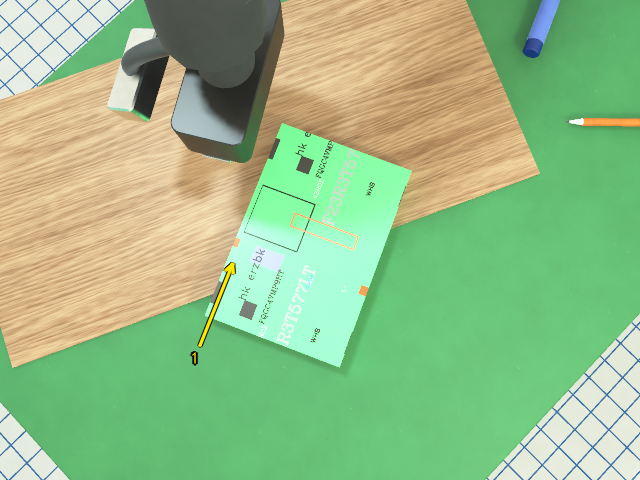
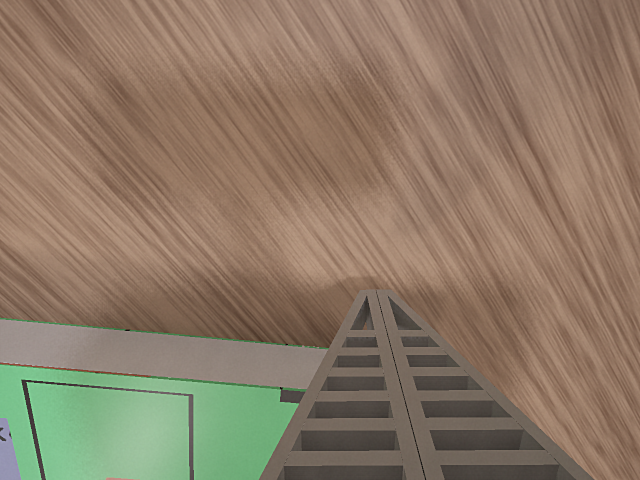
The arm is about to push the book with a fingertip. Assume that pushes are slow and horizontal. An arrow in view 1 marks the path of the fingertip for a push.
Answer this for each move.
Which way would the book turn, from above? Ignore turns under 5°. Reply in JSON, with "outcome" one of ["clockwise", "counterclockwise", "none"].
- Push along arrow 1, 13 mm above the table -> {"outcome": "clockwise"}
